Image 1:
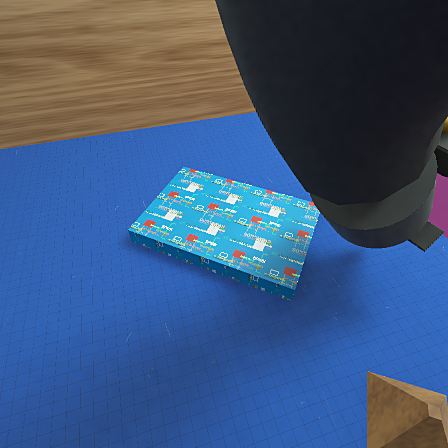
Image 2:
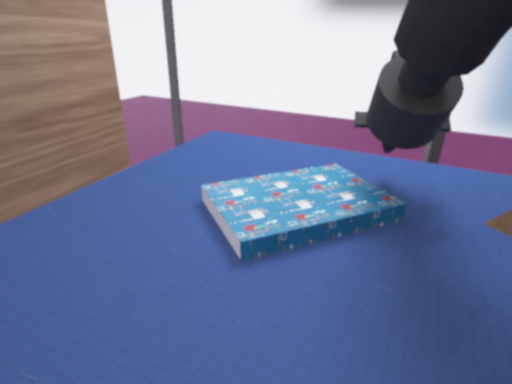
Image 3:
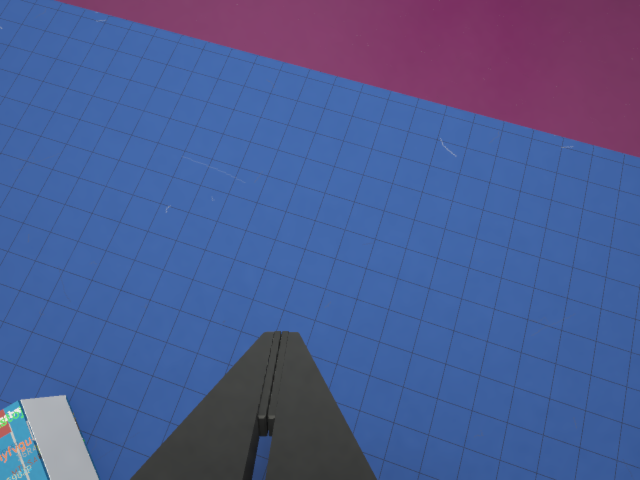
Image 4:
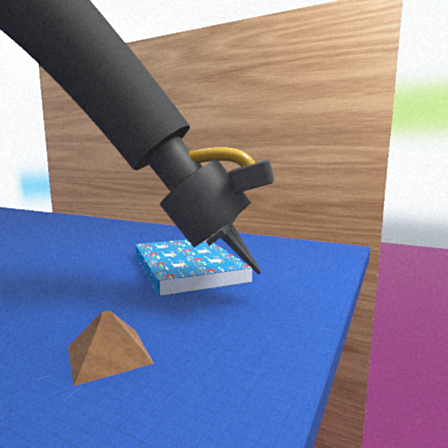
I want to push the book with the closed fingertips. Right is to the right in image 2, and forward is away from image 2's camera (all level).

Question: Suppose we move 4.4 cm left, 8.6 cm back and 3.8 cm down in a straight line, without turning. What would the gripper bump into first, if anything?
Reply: The book
